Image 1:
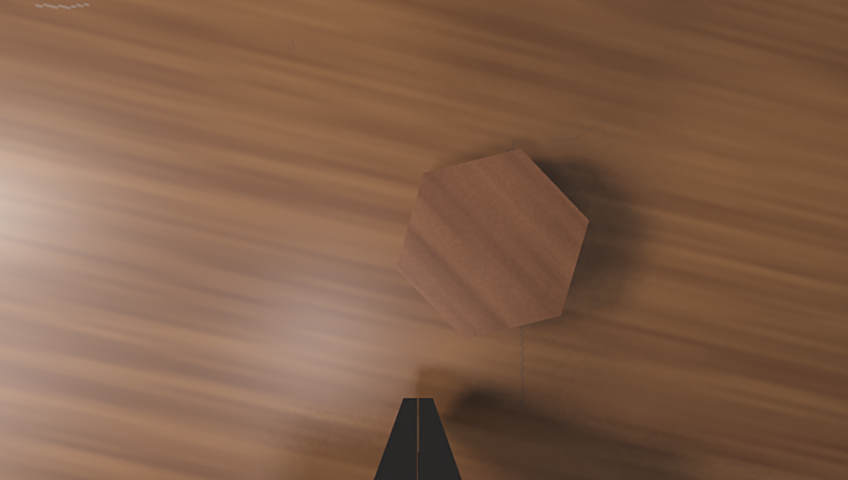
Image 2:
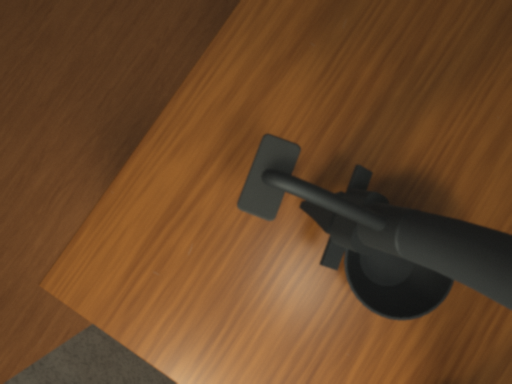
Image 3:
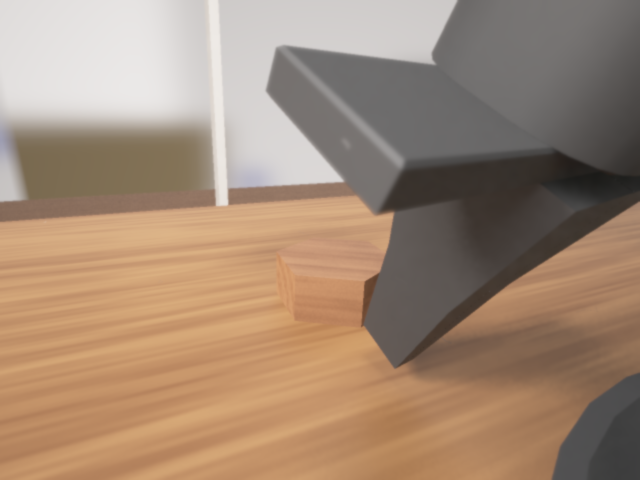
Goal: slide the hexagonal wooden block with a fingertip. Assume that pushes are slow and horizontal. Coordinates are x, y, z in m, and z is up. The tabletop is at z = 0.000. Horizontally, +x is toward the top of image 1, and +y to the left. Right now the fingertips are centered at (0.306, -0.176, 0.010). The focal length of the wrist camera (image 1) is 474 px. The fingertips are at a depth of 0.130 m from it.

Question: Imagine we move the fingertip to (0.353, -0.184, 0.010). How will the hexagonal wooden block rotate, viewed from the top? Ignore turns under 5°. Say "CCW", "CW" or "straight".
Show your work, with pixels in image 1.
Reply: The push goes from (418, 414) to (444, 246).
In image 1, it goes mostly up.
The center of mass is at (487, 243).
The push's line passes left of the center of mass.
Pushing up, left of the center of mass, turns it clockwise.
Answer: CW
